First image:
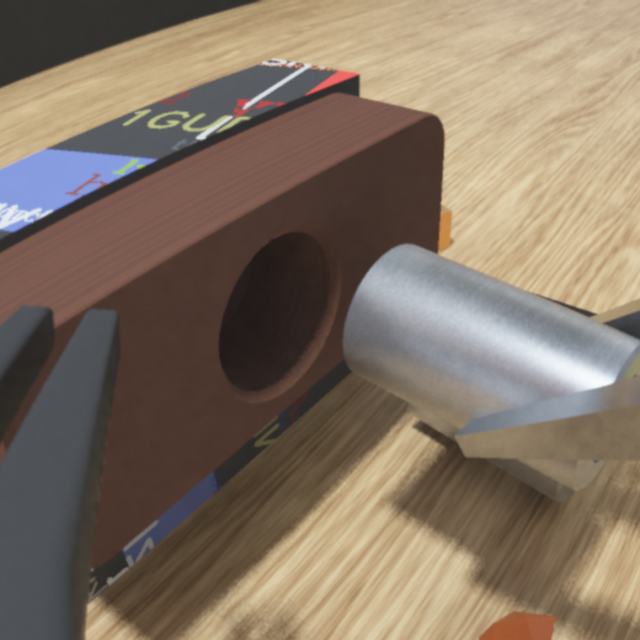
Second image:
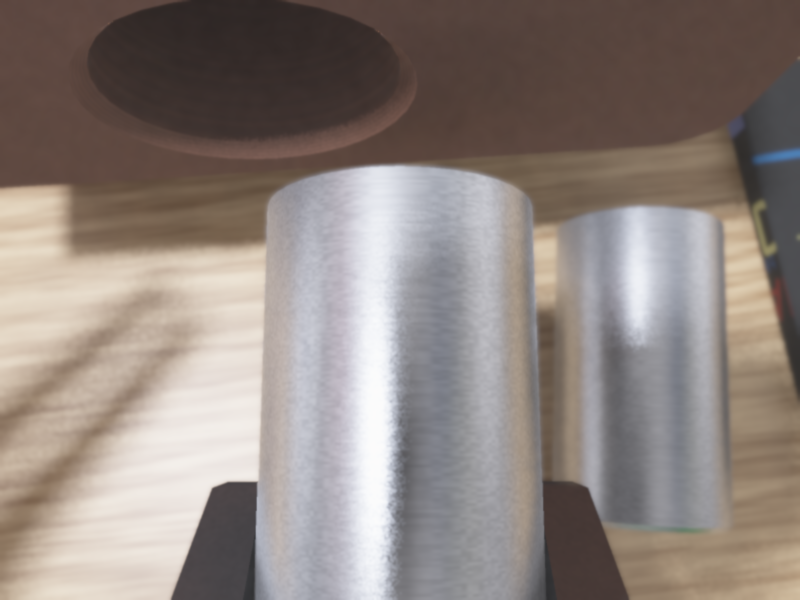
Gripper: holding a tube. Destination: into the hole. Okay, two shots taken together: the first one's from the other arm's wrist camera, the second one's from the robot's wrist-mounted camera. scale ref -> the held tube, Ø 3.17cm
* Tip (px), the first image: [389, 311]
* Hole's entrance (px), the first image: [284, 316]
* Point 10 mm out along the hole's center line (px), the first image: [321, 332]
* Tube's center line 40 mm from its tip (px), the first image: [547, 385]
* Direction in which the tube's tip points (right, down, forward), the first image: [-0.76, -0.40, 0.51]
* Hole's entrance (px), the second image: [250, 95]
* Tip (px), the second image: [400, 213]
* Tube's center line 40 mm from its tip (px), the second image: [400, 559]
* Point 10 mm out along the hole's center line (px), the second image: [253, 173]
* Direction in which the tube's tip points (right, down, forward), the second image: [0.00, -0.98, 0.19]
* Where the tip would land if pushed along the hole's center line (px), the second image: [391, 94]
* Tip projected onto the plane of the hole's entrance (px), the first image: [333, 288]
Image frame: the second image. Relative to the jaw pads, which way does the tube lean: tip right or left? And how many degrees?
0 deg
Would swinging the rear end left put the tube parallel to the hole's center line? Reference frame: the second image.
No
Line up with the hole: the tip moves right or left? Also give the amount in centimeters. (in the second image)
Left, 1.73 cm
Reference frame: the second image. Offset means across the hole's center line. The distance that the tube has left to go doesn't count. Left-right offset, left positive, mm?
-17.3 mm
